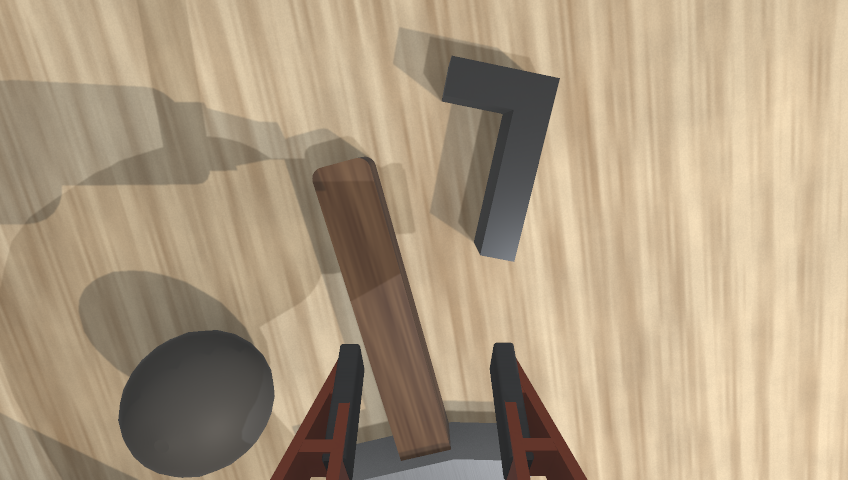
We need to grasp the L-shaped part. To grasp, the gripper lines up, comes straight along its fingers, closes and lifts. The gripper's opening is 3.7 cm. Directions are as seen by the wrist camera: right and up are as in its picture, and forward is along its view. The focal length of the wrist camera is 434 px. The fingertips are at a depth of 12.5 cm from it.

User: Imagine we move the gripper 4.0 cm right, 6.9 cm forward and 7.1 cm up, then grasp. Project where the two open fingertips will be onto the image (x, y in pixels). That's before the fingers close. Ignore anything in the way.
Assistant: (473, 156) and (556, 155)

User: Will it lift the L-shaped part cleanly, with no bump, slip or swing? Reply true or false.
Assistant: true

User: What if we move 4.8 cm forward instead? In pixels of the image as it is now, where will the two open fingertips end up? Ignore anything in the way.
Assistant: (379, 324) and (472, 323)

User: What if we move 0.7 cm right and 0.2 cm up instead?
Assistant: (385, 350) and (513, 349)

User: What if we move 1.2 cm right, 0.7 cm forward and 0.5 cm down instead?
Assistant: (405, 365) and (526, 364)

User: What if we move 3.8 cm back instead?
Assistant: (335, 407) and (520, 406)

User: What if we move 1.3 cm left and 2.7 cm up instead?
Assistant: (317, 263) and (446, 262)

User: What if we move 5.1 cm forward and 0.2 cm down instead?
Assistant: (380, 328) and (471, 327)

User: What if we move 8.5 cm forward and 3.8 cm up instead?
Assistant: (387, 230) and (464, 229)

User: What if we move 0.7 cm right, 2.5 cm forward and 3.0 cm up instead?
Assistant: (393, 248) and (500, 248)
